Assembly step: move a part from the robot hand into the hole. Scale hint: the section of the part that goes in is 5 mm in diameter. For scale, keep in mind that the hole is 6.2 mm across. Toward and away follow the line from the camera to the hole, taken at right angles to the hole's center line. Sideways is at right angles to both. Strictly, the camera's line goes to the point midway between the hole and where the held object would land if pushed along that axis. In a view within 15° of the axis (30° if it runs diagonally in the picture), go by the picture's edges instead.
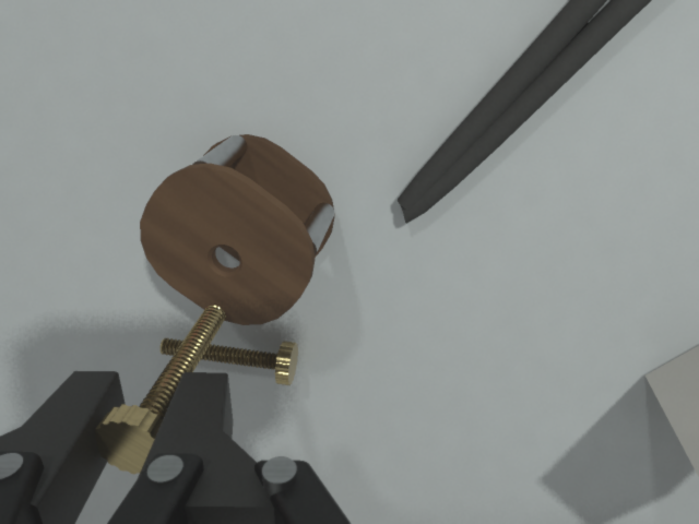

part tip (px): (215, 313)
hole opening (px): (224, 260)
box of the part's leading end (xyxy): [205, 304, 225, 322]
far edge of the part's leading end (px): (210, 320)
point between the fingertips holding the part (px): (155, 398)
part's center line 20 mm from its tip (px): (177, 373)
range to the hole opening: 11.8 cm
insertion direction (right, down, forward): [0.15, -0.45, 0.88]
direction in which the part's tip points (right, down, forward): [0.15, -0.48, 0.87]
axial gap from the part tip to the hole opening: 2 mm
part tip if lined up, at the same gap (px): (221, 264)
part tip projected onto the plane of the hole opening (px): (218, 309)
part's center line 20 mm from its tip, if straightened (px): (176, 370)

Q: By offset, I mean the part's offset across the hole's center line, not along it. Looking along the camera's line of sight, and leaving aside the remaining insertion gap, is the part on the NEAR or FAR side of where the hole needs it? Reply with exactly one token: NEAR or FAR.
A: FAR

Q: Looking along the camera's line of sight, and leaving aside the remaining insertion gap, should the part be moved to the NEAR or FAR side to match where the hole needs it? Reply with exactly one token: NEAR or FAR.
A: NEAR

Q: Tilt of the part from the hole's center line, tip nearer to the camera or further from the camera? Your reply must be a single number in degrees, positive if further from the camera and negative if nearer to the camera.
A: -2

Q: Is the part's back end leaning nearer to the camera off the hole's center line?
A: no

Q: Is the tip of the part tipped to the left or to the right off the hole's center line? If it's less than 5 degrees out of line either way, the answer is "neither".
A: neither
